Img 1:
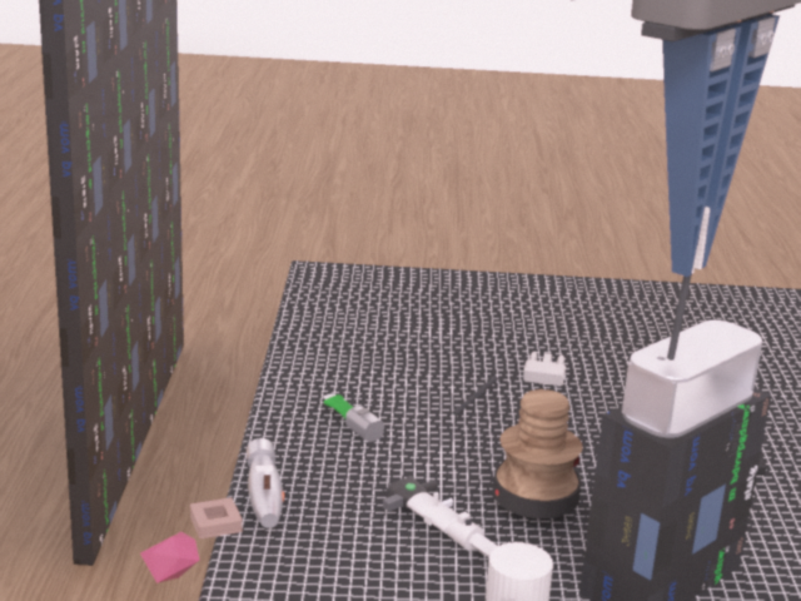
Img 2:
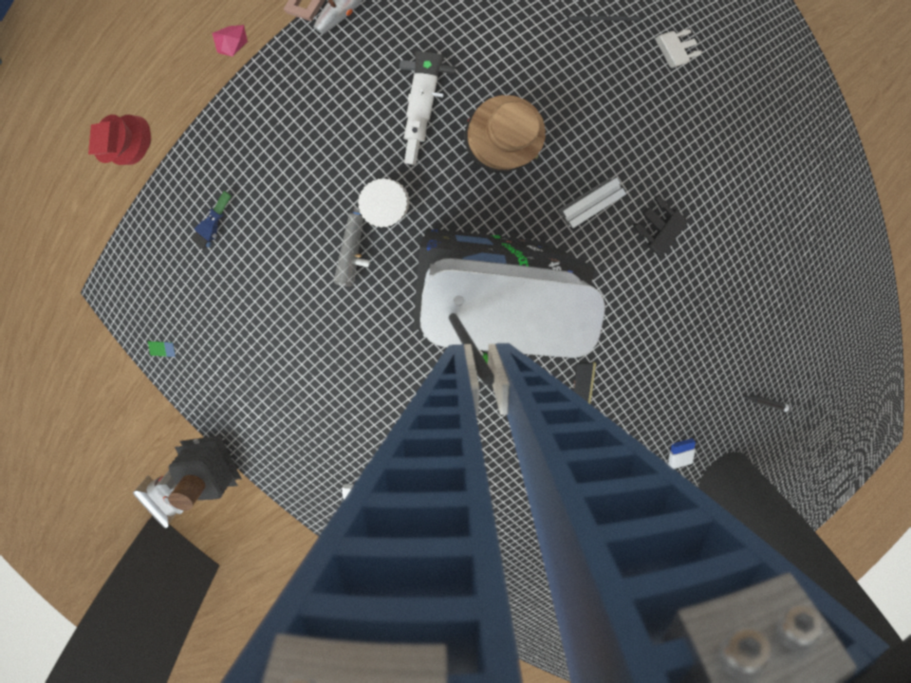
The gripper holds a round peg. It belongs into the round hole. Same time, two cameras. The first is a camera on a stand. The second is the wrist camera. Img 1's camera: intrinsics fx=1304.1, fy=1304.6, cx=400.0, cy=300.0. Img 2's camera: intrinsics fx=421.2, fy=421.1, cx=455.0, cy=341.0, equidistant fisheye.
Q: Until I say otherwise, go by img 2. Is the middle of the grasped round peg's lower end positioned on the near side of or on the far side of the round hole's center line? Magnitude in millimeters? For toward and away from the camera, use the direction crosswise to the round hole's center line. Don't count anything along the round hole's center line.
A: Far side, 6.3 mm

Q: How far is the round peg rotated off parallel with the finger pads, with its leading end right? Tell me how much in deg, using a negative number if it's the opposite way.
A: -8

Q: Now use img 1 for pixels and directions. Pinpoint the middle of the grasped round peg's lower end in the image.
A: (670, 359)

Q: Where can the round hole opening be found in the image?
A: (661, 358)

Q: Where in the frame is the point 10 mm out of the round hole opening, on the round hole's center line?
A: (663, 341)

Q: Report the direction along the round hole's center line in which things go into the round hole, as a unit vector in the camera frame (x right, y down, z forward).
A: [-0.05, 0.91, 0.40]

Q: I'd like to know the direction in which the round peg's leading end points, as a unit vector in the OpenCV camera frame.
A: [-0.13, 0.95, 0.30]

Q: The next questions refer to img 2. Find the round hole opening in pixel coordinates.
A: (458, 300)

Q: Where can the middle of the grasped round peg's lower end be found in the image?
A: (452, 317)

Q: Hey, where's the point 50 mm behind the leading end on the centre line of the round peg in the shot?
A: (477, 359)

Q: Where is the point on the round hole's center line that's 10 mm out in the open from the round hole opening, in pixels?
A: (459, 306)

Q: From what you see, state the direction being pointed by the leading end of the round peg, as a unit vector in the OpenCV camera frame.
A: [-0.17, -0.33, 0.93]

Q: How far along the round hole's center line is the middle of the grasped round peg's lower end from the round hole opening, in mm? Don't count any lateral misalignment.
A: 2.7 mm

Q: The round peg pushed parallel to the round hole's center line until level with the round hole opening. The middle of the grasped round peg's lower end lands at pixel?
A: (452, 315)

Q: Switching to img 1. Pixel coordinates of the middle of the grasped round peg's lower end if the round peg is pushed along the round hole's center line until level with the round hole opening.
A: (669, 364)

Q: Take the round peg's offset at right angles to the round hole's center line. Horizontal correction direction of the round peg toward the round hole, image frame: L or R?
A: L
